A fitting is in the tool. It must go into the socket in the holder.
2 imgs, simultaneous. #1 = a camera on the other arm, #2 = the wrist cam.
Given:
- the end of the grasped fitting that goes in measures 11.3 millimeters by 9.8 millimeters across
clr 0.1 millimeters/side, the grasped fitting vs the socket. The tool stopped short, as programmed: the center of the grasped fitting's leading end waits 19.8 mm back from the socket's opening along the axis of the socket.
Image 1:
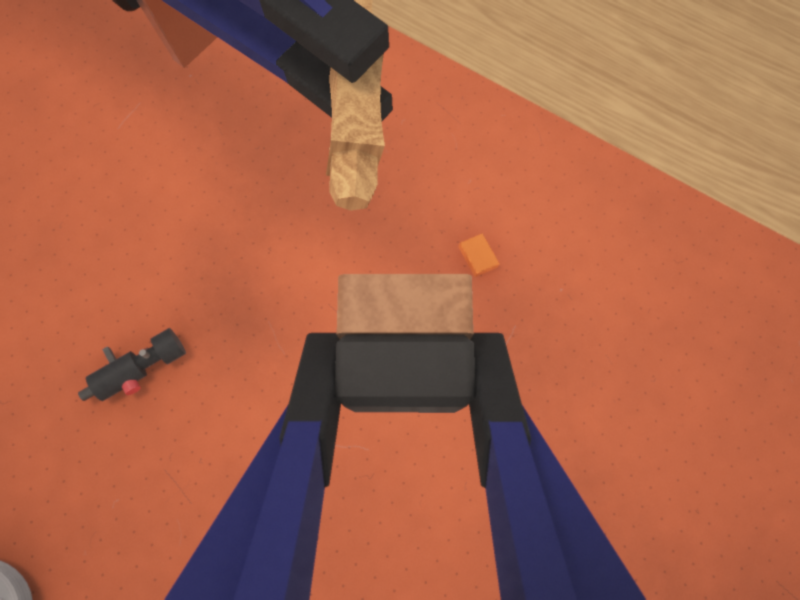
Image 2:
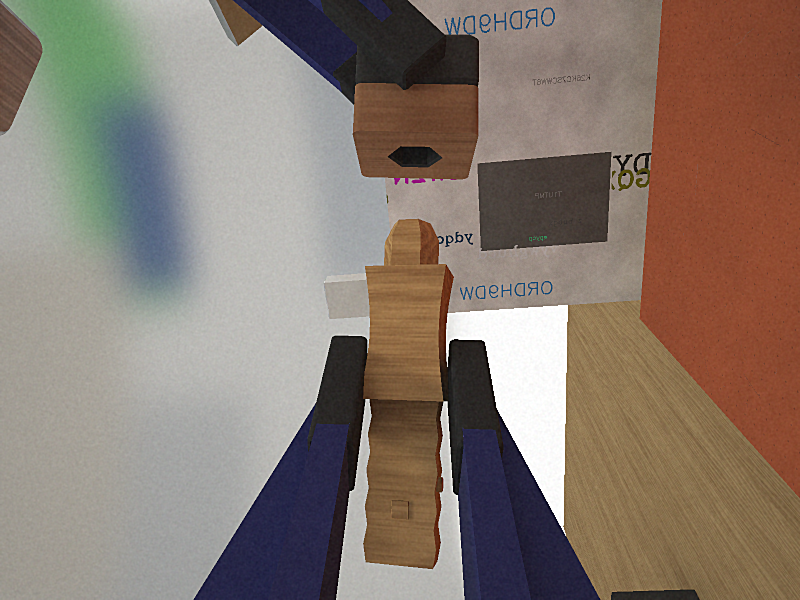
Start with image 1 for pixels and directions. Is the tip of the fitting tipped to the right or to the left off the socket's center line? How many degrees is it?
0°
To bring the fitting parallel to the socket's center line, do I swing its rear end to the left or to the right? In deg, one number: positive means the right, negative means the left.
0
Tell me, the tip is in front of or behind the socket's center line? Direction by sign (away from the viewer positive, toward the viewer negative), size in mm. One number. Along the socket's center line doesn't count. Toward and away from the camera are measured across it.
0.5
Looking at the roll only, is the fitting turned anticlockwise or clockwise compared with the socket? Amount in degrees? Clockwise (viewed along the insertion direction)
12° anticlockwise
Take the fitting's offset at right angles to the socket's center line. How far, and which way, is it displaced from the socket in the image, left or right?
11.3 mm left
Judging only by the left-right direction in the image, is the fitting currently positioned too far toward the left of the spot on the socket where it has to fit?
Yes
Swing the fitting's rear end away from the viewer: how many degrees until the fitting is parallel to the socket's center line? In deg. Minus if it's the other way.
0
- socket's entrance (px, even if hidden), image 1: x=404, y=292
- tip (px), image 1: x=352, y=203
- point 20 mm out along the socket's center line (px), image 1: x=404, y=202
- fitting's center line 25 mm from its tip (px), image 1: x=355, y=101
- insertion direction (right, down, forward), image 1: [0.00, 0.97, -0.24]
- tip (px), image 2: x=412, y=224
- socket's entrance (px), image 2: x=415, y=157
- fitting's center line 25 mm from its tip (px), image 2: x=408, y=345
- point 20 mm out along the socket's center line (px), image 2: x=412, y=240
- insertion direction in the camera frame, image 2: [0.03, -0.98, 0.17]
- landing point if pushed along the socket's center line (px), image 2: x=414, y=134
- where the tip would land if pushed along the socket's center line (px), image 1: x=350, y=292
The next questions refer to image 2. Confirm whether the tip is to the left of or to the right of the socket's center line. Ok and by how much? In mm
0.2 mm left
